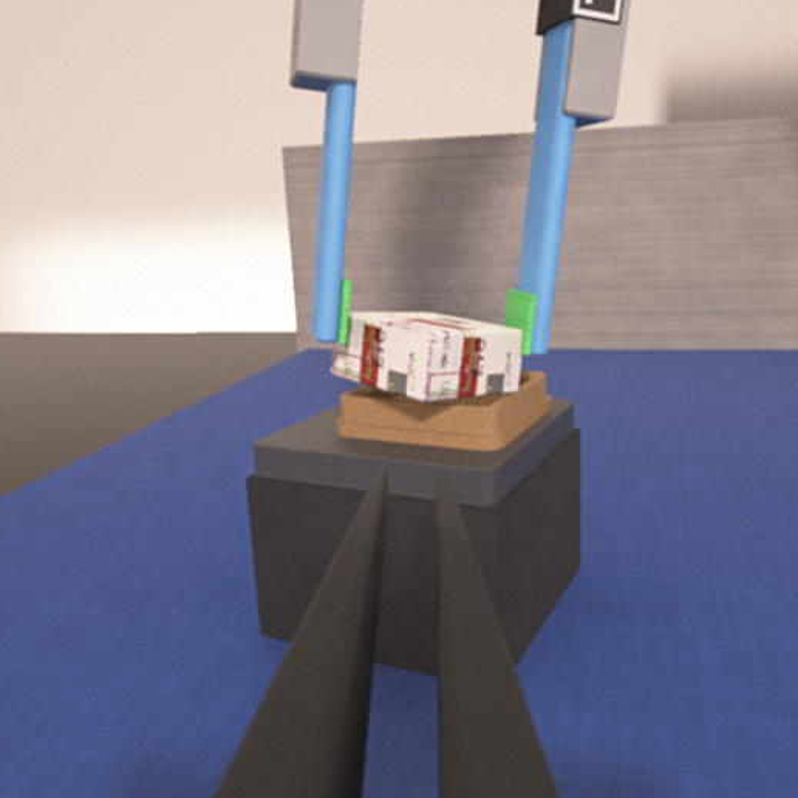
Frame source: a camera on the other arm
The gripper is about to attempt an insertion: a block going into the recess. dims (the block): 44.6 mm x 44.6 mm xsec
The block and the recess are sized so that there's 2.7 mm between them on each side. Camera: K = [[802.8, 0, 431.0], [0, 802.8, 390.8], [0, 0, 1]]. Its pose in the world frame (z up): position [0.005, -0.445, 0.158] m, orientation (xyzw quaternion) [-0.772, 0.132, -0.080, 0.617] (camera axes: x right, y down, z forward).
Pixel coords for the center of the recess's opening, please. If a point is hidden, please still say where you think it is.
(446, 383)
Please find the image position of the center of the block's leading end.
(424, 384)
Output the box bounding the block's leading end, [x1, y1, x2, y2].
[334, 369, 513, 401]
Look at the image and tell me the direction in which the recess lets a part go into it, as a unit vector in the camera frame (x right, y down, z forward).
[0.04, 0.97, 0.23]
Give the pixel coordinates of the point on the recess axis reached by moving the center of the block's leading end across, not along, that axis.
(446, 370)
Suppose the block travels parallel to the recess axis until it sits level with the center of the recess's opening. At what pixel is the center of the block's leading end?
(424, 398)
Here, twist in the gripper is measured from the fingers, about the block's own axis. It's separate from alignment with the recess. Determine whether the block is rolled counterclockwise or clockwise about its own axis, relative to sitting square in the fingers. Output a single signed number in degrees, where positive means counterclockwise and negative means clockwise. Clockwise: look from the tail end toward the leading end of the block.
30.3
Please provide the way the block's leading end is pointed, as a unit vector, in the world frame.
[-0.14, 0.00, -0.99]
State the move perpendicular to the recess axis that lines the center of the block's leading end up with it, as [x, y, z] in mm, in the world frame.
[13.9, 18.0, 0.0]
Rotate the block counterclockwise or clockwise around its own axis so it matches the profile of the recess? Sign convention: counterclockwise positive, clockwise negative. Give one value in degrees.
19.6
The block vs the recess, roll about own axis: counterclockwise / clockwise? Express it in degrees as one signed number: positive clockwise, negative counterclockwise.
19.6
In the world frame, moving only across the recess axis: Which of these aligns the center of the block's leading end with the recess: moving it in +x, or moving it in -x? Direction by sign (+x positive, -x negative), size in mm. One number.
13.9
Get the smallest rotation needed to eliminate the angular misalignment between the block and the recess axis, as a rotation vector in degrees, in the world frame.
[0, -8, 0]
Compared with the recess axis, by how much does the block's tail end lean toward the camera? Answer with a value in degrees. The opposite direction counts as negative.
-2.3
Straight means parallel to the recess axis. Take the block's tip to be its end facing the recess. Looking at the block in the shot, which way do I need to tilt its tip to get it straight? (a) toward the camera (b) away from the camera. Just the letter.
b
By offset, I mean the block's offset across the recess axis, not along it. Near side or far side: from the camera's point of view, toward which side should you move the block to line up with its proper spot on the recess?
Far side
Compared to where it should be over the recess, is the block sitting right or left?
left
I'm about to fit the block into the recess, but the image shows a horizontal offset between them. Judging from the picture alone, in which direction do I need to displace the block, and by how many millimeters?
Right, 7.9 mm.
